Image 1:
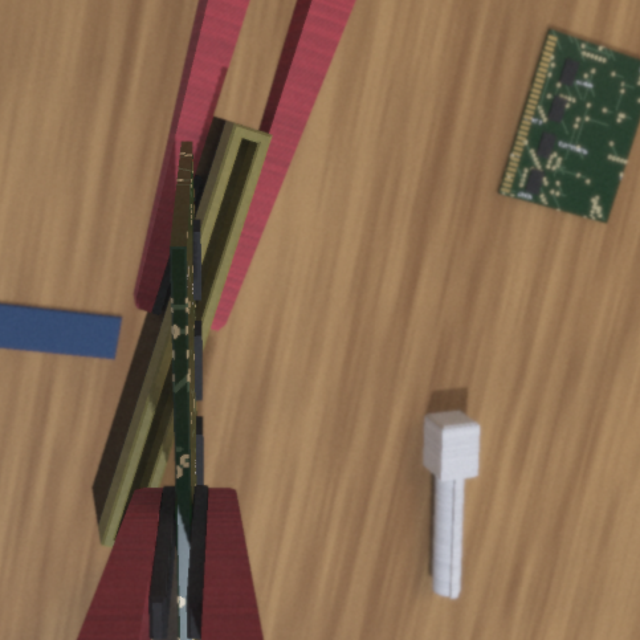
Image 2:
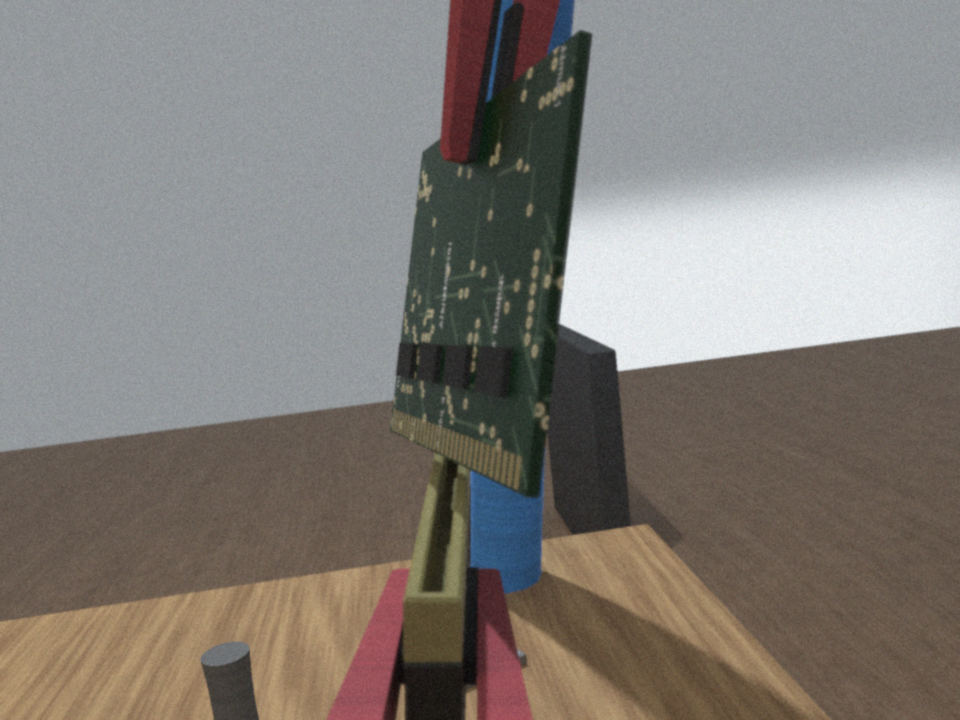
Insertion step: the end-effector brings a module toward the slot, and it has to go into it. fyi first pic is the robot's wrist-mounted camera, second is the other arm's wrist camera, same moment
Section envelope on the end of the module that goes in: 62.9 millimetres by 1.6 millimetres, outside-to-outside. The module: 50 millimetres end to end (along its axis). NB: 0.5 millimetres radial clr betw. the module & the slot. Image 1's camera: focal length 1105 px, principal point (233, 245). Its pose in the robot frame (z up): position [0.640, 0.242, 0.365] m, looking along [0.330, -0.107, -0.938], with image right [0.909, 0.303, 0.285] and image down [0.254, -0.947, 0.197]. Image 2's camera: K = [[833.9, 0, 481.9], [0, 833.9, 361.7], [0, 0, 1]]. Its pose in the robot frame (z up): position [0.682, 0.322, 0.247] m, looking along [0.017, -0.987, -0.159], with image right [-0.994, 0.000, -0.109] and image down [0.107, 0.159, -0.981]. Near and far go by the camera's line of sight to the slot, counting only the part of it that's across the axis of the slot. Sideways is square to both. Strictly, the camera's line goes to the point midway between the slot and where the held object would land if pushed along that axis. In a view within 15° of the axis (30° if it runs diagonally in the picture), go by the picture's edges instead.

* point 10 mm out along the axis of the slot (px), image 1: (195, 362)

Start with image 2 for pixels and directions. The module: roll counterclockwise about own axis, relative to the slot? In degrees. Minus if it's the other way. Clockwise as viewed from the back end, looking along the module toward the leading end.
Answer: 19.0
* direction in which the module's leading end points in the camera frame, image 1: [-0.02, -0.29, 0.96]
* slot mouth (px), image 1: (185, 344)

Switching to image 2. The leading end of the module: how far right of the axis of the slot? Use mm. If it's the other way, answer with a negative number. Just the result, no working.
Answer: 0.0

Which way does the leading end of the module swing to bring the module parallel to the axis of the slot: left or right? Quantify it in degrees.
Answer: 7.0° right

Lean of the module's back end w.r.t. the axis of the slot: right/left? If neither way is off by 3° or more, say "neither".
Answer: right
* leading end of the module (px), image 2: (446, 456)
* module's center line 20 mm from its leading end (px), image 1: (188, 415)
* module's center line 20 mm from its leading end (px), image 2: (462, 316)
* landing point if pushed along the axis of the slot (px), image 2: (446, 494)
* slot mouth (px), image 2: (446, 495)
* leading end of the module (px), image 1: (190, 354)

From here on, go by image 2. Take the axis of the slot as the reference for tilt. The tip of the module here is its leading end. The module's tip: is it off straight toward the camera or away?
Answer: Toward, by 9.1°.

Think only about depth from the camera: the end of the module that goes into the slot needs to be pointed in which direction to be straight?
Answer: Away from the camera
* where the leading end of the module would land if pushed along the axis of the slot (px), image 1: (185, 344)

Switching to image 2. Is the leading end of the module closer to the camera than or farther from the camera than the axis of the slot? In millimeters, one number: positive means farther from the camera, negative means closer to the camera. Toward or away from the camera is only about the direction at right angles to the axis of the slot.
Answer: 0.1
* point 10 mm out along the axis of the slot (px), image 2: (445, 426)
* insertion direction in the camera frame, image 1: [-0.18, -0.17, 0.97]
